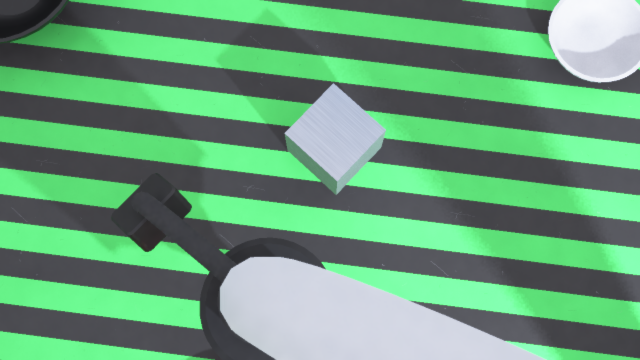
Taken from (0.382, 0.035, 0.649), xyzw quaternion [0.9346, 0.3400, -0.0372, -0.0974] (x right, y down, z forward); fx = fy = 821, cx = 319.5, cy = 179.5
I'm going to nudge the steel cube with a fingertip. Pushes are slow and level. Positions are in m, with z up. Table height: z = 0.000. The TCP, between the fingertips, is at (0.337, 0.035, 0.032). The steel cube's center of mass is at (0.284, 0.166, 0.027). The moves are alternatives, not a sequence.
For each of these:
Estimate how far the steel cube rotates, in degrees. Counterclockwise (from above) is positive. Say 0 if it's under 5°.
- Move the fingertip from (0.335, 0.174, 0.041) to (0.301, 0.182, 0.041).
13
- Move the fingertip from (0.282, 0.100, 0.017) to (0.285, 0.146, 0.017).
0
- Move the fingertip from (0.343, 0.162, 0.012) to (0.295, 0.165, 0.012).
0
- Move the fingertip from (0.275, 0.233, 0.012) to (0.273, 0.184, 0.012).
14
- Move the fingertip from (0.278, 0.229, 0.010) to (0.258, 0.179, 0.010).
41
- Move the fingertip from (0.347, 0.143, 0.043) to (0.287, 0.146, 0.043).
-24
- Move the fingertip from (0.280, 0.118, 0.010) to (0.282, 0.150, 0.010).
0
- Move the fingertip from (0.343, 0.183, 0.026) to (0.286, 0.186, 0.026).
23
